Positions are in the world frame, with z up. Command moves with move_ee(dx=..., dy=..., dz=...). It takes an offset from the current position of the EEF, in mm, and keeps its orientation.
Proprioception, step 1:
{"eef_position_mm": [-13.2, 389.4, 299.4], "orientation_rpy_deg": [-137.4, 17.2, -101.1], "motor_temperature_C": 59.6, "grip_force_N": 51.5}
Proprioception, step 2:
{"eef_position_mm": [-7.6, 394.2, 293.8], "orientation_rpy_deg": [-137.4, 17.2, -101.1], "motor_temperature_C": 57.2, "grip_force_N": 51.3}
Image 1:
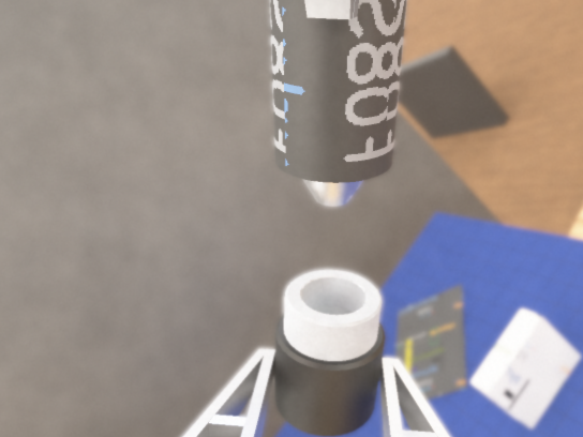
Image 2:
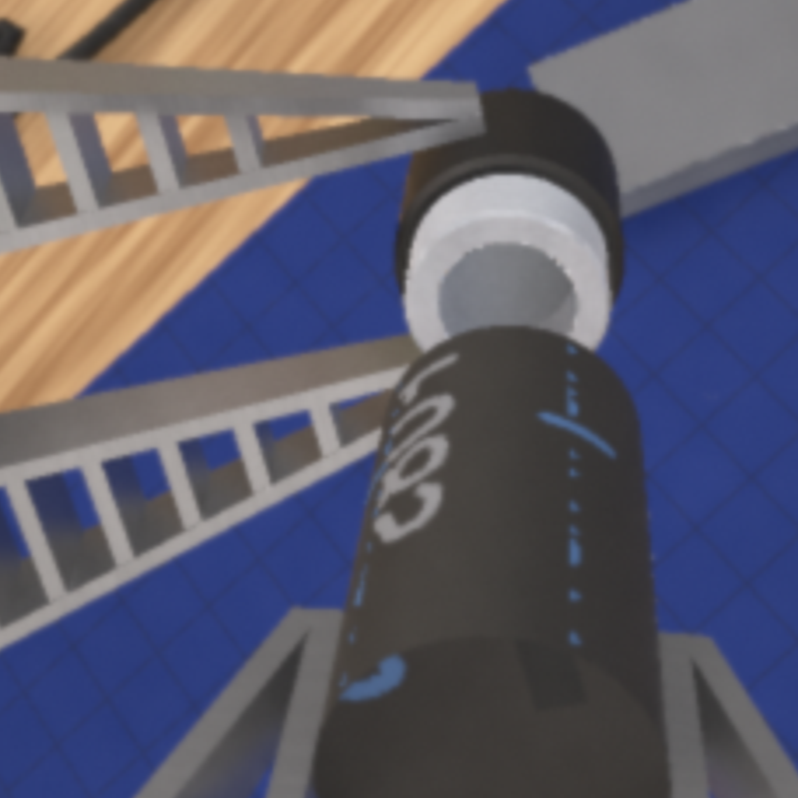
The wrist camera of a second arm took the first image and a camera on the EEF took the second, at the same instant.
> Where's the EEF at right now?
[-7.6, 394.2, 293.8]

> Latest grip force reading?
51.3 N

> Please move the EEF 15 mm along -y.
move_ee(dx=0.0, dy=-15.0, dz=0.0)
